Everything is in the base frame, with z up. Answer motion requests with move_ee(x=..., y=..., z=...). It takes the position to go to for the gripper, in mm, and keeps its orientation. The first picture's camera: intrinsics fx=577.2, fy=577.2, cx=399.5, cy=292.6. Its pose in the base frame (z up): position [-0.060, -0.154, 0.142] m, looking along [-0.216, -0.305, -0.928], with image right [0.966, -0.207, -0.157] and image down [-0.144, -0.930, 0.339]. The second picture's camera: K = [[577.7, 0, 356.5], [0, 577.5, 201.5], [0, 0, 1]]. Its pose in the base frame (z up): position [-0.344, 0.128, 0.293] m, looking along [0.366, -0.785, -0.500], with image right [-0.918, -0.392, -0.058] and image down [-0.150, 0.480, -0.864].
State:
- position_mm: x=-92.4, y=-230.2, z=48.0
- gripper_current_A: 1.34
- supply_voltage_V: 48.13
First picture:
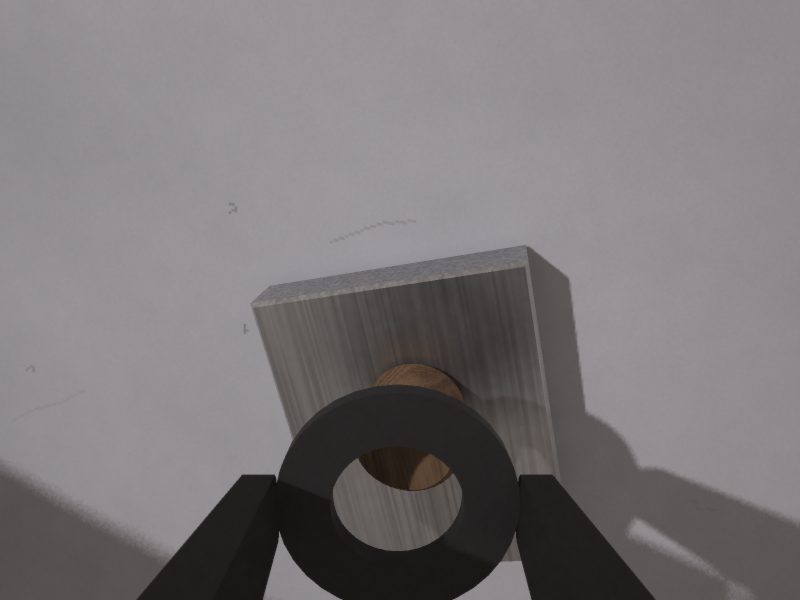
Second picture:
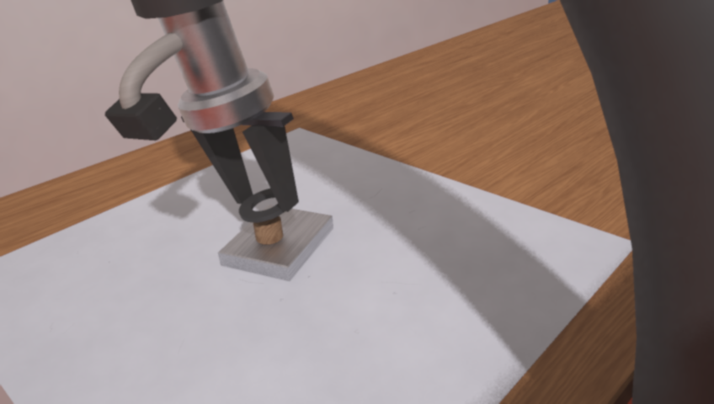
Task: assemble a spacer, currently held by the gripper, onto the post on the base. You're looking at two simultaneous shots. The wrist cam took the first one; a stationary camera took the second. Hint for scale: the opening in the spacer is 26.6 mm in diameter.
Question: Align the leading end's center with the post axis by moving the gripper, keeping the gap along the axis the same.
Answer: move_ee(x=-91.7, y=-227.1, z=48.0)
